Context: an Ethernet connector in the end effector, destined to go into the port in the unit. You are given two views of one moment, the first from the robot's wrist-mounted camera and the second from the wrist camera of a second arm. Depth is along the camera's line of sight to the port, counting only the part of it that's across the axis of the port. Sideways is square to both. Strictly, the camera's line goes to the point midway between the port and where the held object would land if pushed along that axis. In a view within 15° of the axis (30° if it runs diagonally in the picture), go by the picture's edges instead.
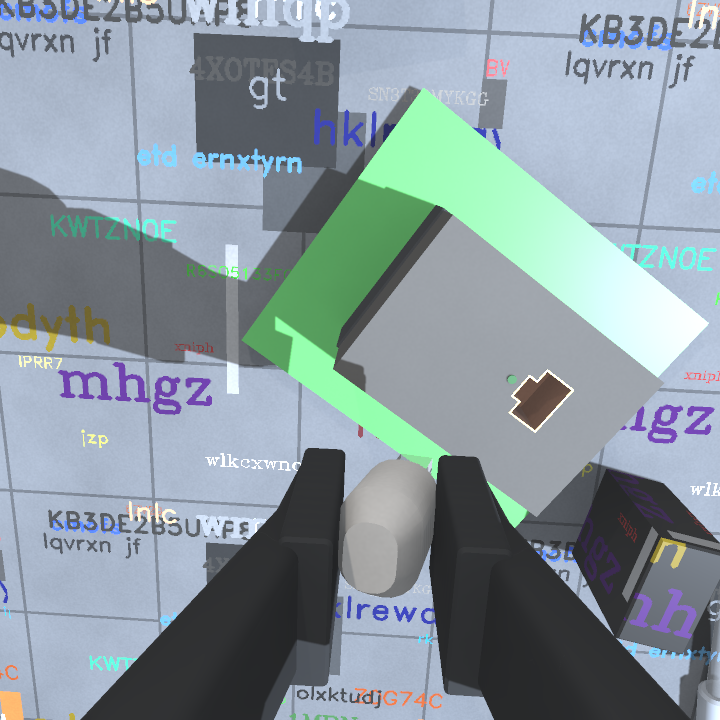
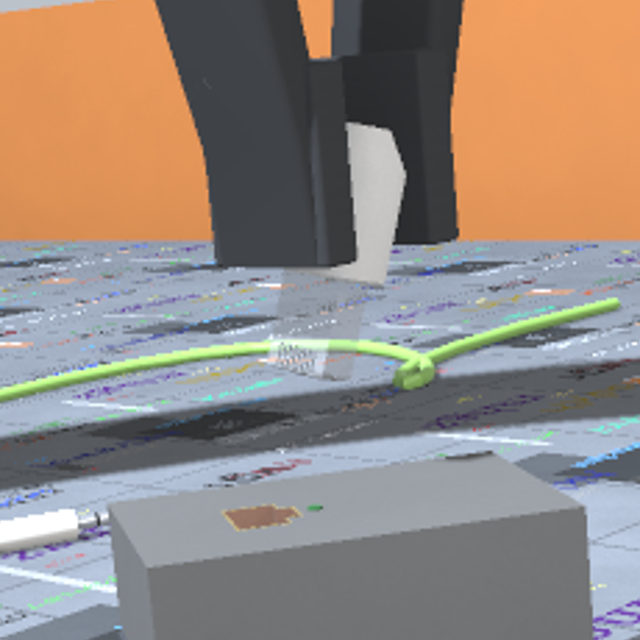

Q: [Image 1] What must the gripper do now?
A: Swing the Ethernet connector's rear end 8.6 degrees right and 13.9 degrees to the far side, pivoting on its tip. Turn it 34.5 degrees clockwise, as seen from its rear end. Move the Ethernet connector 31 mm right and 1 mm to the near side. Then guide it straight in.
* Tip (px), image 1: (414, 482)
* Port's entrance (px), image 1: (541, 401)
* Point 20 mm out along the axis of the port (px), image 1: (567, 436)
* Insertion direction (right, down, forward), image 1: [0.03, -0.27, 0.96]
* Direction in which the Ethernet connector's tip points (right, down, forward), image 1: [0.26, -0.10, 0.96]
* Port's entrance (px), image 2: (256, 517)
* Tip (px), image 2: (308, 373)
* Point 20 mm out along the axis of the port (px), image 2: (242, 377)
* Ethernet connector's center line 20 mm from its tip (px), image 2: (332, 243)
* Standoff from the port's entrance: 15 mm
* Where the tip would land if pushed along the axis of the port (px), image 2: (316, 467)
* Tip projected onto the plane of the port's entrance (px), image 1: (411, 452)
